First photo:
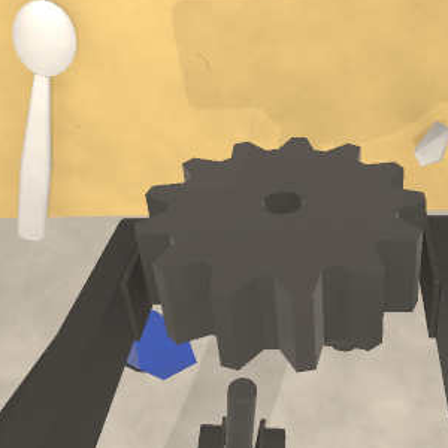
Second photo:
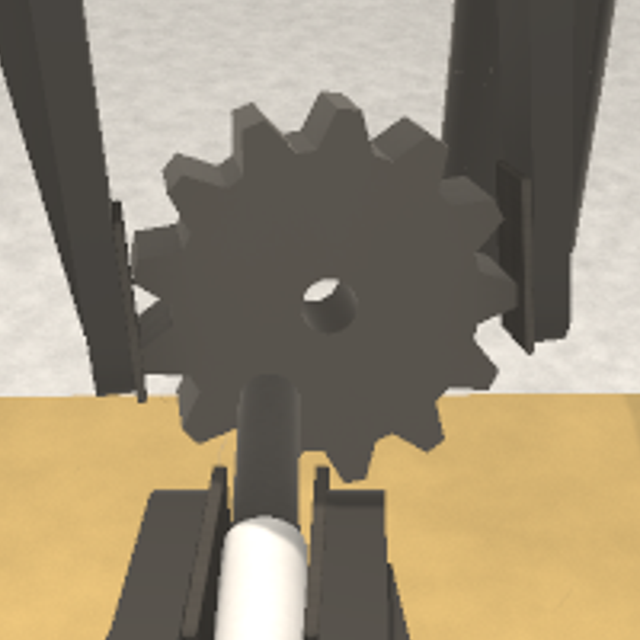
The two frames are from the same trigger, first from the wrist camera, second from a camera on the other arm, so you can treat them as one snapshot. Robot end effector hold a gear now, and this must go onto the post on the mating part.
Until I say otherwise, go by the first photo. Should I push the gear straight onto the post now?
Not yet. Tilt the gear's rear end 7.8 deg right and 9.4 deg to the near side, pivoting on its leading end. Move the gear 7 mm left and 5 mm to the near side. Then slide it straight on.
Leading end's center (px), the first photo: (287, 270)
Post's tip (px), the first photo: (242, 388)
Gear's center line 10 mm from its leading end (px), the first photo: (284, 225)
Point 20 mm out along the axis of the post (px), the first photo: (245, 329)
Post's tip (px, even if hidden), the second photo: (269, 396)
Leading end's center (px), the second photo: (329, 306)
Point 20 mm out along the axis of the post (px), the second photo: (272, 308)
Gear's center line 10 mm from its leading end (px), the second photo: (318, 285)
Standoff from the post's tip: 31 mm
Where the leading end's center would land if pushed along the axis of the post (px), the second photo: (336, 438)
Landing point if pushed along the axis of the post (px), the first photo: (276, 367)
